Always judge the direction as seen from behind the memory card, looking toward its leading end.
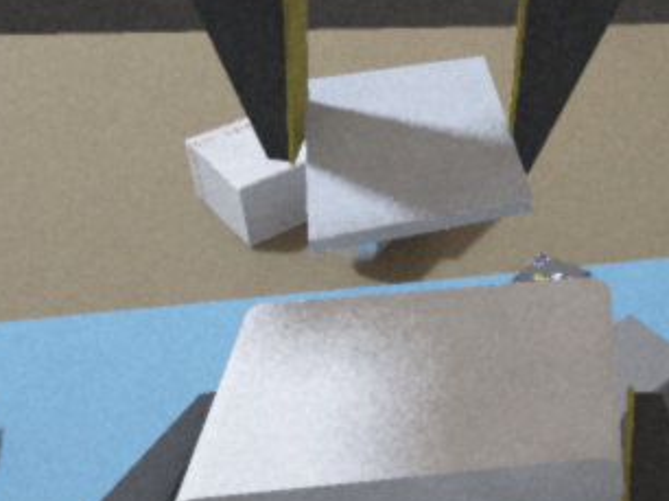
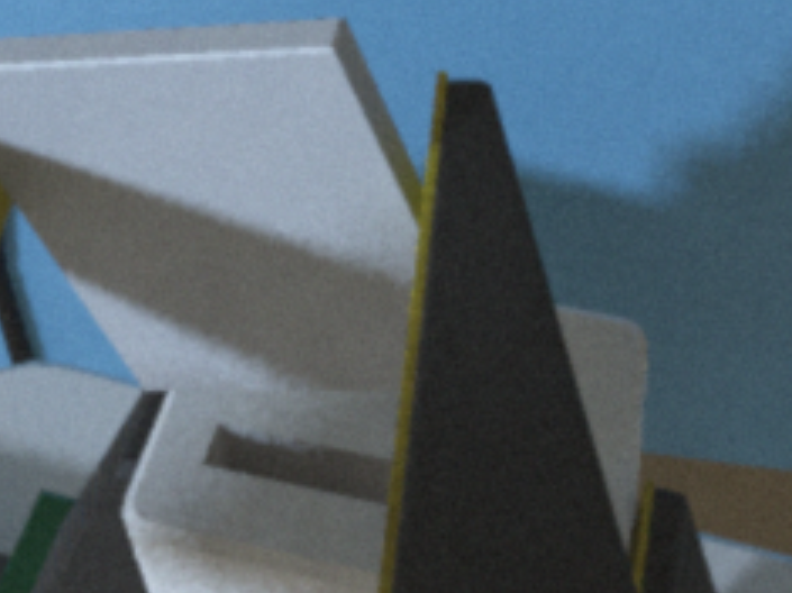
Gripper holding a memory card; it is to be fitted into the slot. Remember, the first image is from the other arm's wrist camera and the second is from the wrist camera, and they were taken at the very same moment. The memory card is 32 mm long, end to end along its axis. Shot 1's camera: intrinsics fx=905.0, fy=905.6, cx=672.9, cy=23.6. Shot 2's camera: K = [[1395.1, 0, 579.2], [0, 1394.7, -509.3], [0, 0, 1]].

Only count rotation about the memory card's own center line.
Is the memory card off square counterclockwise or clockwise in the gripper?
clockwise

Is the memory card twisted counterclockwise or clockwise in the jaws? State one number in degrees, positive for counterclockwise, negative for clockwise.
-7
